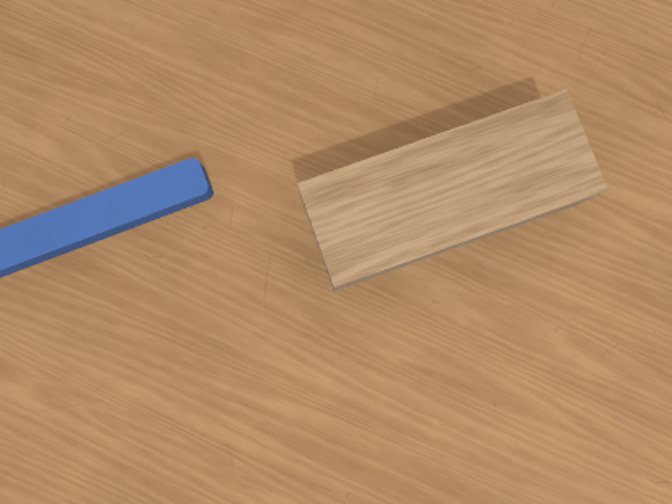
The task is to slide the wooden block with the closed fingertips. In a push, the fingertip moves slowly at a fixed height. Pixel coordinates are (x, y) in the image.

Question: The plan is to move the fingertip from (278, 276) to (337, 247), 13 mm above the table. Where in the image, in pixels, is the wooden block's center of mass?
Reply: (444, 195)

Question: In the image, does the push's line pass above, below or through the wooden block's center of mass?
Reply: Through it

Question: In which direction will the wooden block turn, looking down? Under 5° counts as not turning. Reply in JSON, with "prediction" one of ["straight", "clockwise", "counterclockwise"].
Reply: {"prediction": "straight"}
